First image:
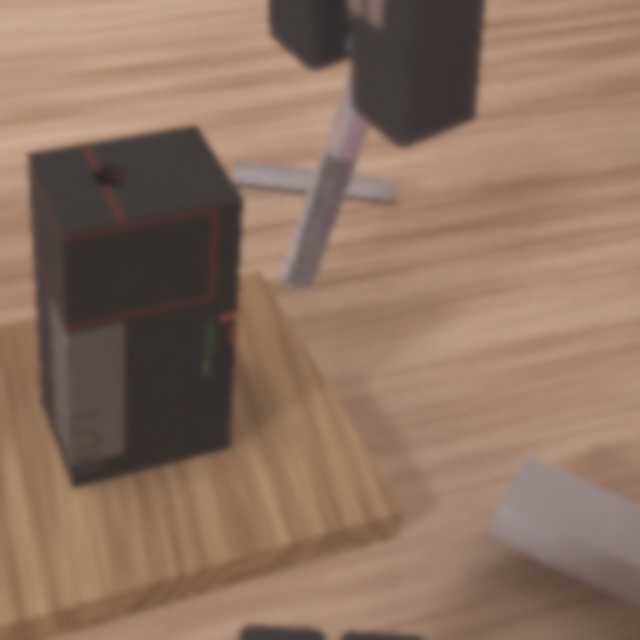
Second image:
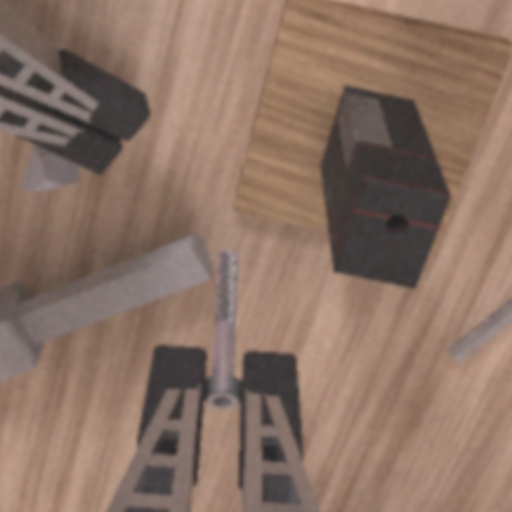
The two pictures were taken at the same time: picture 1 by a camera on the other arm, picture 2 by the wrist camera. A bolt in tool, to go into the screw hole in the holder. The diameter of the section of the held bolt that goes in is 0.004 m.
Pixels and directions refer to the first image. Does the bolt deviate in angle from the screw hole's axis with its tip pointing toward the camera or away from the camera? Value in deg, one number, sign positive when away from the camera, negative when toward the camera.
-9
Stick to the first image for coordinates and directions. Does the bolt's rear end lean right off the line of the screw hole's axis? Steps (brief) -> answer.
Tip at x=296, y=281
20 mm back along its center line: x=352, y=120
If it were straight, that would be at x=309, y=128
The difference has a component of 44.8 px right
At about 9.75 px/mm, that's 44.8 / 9.75 = 4.6 mm
Its rear end leans asin(4.6 / 20) = 13° that way, so its tip points left
Answer: Yes
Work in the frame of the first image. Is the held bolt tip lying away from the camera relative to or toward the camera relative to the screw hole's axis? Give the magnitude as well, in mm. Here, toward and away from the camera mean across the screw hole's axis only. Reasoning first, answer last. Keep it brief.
The first image: tip at x=296, y=281, screw hole at x=110, y=176
The second image: tip at x=228, y=255, screw hole at x=396, y=224
Let g be the gap along the axis, d the offset away from the first image's camera, and s the offset to the right in the first image
s ≈ 22.0 mm
In the first image it looks -11.7 mm out along the axis: 0.81 g + 0.58 d - 0.05 s = -11.7
In the second image it looks -33.3 mm across the axis (right is positive): 0.65 d - 0.76 s = -33.3
Solving: g = 5.2 mm, d = -25.5 mm
Answer: 25.5 mm toward
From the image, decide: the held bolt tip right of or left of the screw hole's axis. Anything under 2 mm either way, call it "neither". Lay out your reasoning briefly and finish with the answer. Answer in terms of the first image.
Tip at x=296, y=281, screw hole at x=110, y=176
Gap along the axis ≈ 5.1 mm
Pushed straight in, it lands at x=293, y=315
Its miss has a component of 187.0 px right
Scale that way ≈ 8.49 px/mm
Offset = 187.0 / 8.49 = 22.0 mm
Answer: Right
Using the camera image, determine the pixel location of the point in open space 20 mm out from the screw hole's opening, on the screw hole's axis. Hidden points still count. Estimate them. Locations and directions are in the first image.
x=108, y=36
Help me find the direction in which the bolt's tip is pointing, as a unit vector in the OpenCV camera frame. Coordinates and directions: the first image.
[-0.30, 0.85, 0.43]
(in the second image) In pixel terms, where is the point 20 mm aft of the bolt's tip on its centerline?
x=224, y=344
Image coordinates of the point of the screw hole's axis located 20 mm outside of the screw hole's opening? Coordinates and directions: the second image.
x=413, y=287
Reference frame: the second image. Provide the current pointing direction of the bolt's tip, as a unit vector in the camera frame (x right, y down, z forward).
[0.04, -0.64, 0.77]
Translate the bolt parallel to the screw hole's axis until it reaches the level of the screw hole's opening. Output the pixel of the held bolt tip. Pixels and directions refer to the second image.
x=229, y=241
